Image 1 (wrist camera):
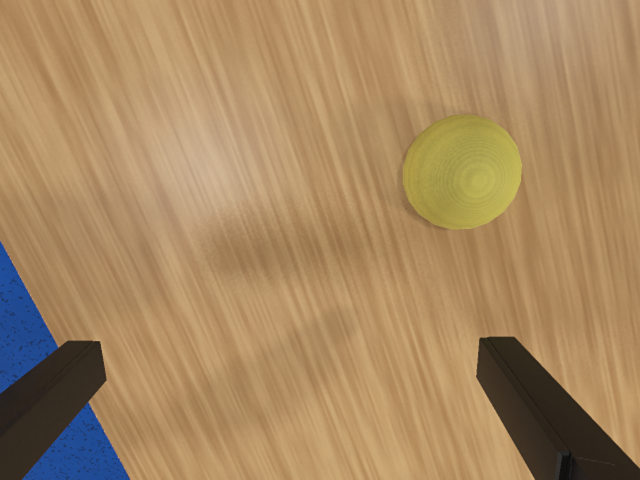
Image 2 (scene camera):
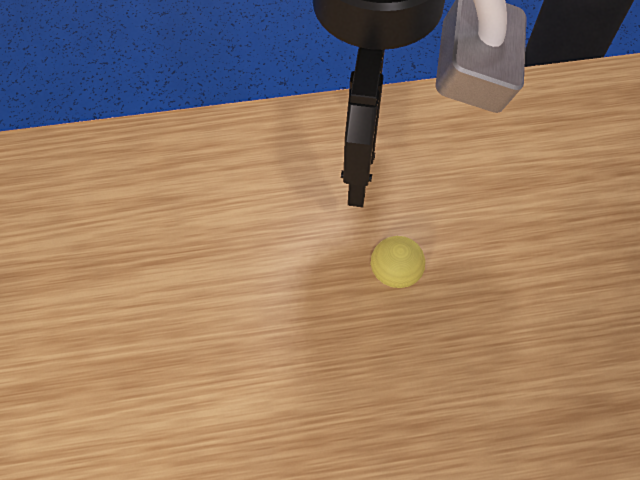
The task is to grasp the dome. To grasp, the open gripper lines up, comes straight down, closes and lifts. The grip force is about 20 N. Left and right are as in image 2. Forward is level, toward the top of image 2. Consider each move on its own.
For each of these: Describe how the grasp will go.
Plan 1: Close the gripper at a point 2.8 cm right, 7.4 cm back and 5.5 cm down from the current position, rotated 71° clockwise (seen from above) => It slips out of the fingers as they lift.
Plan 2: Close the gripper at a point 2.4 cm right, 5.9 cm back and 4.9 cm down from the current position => It slips out of the fingers as they lift.
